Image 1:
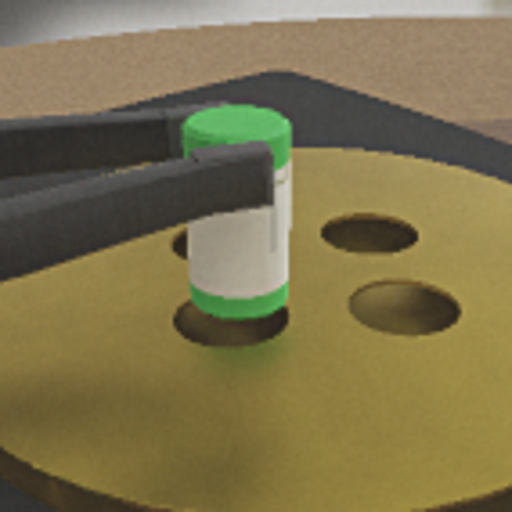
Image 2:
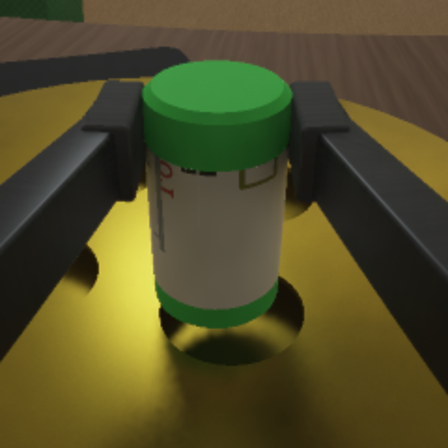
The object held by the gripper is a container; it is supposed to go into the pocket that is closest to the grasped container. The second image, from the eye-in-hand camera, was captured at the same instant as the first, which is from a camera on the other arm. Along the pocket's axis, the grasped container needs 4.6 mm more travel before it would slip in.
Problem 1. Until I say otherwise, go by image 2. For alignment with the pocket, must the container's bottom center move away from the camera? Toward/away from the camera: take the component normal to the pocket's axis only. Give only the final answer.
No

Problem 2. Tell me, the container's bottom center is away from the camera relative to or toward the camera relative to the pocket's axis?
Away

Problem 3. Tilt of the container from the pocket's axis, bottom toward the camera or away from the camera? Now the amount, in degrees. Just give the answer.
Toward, 1°
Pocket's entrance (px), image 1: x=231, y=317
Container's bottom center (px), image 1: x=239, y=298
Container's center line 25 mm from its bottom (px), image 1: x=238, y=236
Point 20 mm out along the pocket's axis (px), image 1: x=228, y=268
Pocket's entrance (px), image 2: x=231, y=310
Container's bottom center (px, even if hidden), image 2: x=215, y=289
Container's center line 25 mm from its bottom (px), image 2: x=216, y=226
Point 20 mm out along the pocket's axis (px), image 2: x=232, y=263
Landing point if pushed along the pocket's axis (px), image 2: x=216, y=299
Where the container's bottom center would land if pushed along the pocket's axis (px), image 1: x=239, y=309
